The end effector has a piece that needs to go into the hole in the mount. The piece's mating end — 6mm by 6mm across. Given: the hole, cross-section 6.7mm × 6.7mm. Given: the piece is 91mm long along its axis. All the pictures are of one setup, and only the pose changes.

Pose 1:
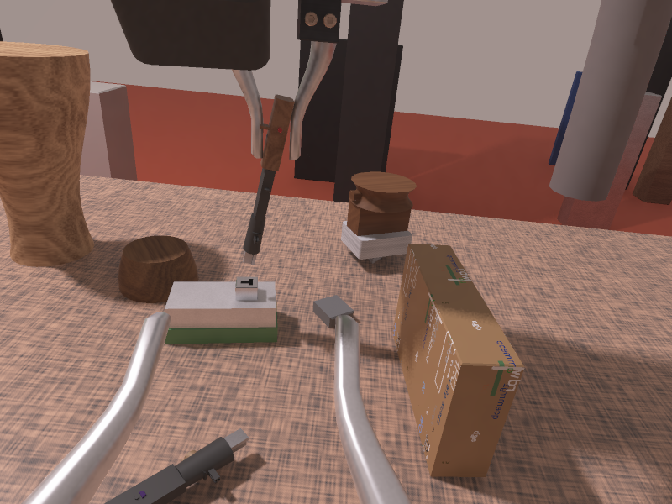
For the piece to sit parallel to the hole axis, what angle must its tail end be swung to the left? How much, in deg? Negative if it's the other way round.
11
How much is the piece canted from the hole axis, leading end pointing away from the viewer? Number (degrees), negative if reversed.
3
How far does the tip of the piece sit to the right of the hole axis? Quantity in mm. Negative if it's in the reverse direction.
0.9
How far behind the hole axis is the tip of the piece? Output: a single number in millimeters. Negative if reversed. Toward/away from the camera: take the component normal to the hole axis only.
0.9
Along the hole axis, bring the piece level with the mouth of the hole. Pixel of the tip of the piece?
[248, 281]
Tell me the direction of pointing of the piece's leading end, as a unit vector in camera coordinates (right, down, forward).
[-0.27, 0.85, 0.46]

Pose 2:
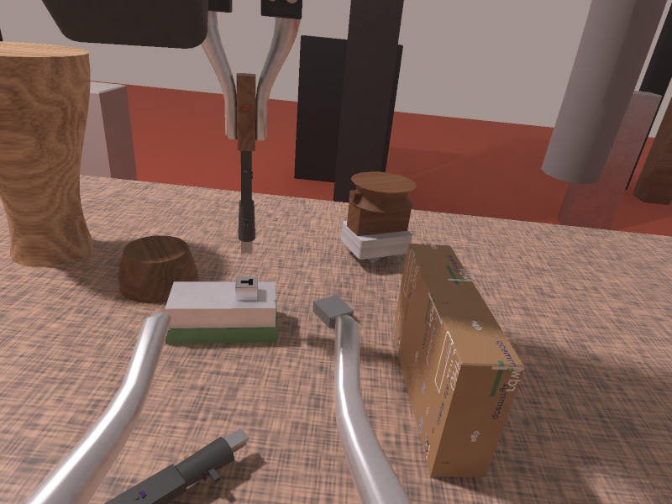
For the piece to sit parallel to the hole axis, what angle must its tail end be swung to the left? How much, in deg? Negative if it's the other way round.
0
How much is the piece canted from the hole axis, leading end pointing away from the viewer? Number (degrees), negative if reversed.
0
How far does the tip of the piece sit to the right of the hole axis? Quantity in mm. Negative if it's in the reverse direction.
0.0
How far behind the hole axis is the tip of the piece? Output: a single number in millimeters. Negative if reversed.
0.0
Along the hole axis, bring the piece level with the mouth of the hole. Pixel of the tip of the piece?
[246, 281]
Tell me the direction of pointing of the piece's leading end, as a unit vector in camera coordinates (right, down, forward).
[-0.09, 0.89, 0.46]

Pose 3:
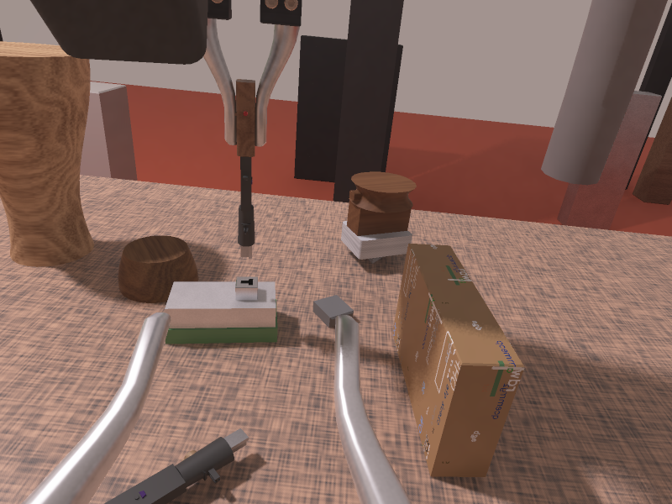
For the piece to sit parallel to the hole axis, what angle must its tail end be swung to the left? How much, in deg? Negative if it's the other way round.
0
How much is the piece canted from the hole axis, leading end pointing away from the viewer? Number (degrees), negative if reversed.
0
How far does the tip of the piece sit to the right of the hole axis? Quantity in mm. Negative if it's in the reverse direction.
-0.2
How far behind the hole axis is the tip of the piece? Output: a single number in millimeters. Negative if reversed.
0.0
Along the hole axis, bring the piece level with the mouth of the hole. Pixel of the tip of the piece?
[246, 281]
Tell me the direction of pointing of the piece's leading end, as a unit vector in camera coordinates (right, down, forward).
[-0.09, 0.88, 0.46]

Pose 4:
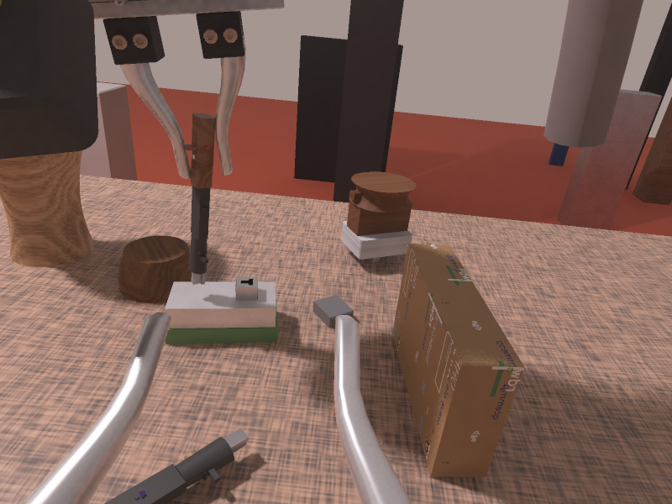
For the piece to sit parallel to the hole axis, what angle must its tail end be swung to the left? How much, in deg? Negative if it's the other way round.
5
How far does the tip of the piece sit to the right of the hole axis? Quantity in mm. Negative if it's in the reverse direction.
-26.8
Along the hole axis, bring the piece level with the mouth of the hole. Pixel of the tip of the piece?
[197, 283]
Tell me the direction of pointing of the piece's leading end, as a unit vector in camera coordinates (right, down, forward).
[-0.17, 0.88, 0.44]

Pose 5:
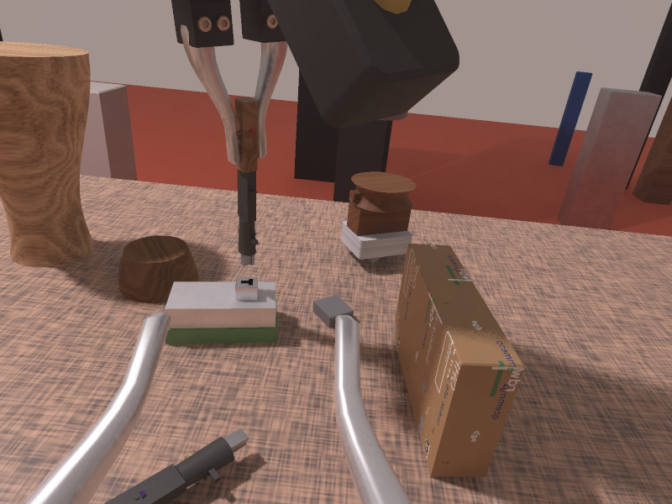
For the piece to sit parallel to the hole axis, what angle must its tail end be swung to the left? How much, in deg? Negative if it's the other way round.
0
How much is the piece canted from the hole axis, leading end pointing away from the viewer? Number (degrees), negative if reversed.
3
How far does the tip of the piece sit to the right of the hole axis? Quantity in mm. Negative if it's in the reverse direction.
0.2
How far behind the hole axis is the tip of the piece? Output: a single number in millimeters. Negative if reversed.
5.5
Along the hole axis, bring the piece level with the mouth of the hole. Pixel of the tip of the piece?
[247, 276]
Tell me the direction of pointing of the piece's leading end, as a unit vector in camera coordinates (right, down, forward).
[-0.10, 0.86, 0.51]

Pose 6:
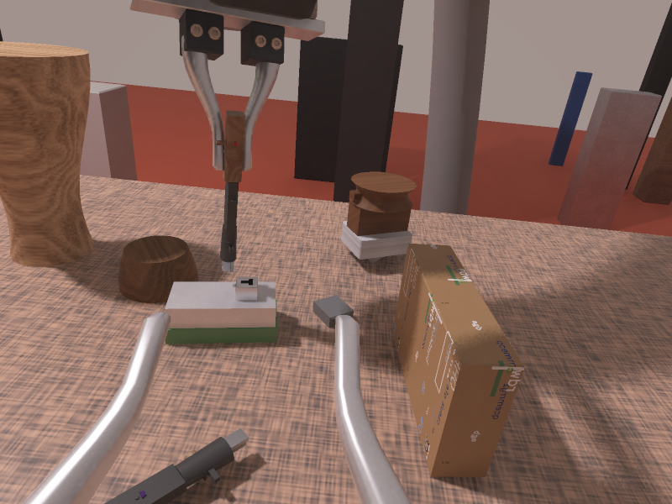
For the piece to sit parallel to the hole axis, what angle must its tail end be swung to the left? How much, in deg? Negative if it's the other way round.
4
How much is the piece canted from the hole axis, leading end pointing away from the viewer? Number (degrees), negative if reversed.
3
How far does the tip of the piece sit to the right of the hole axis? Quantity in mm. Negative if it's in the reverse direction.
-10.8
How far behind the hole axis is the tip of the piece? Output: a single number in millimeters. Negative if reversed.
13.0
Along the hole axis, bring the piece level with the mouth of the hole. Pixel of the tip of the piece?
[227, 270]
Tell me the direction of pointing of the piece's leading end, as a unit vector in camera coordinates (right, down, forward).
[-0.16, 0.85, 0.49]

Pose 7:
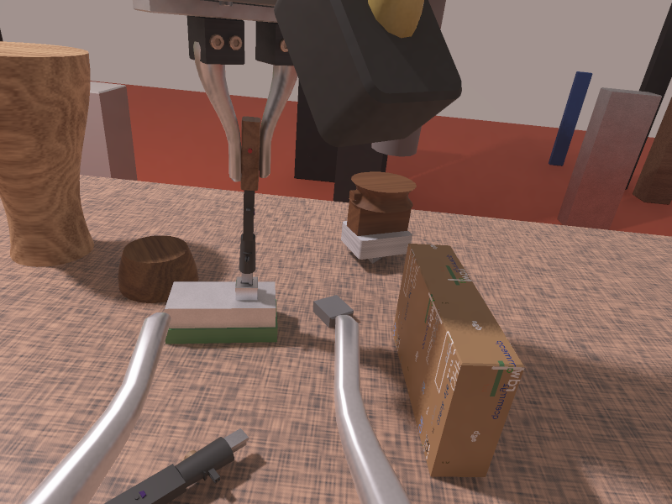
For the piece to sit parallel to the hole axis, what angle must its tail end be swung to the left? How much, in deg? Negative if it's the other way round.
1
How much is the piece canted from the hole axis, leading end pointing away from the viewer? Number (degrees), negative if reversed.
2
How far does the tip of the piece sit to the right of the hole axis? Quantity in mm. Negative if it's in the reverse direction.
0.1
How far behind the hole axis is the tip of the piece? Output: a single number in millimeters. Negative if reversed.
-0.2
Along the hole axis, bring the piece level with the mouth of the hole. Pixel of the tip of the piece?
[247, 282]
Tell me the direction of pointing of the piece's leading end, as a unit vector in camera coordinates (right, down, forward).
[-0.12, 0.87, 0.48]

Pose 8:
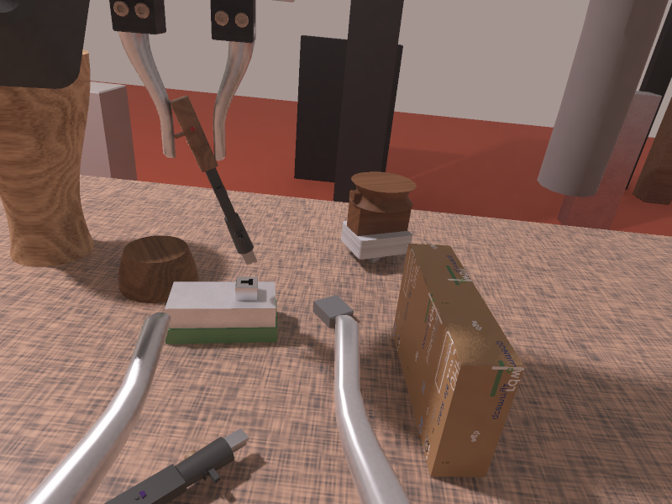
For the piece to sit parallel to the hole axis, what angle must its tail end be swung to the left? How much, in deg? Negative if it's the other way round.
-21
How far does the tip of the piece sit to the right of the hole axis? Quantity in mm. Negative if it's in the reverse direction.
2.5
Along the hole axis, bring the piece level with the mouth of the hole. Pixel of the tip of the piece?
[251, 281]
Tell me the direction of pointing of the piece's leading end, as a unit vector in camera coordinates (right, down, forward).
[0.27, 0.83, 0.49]
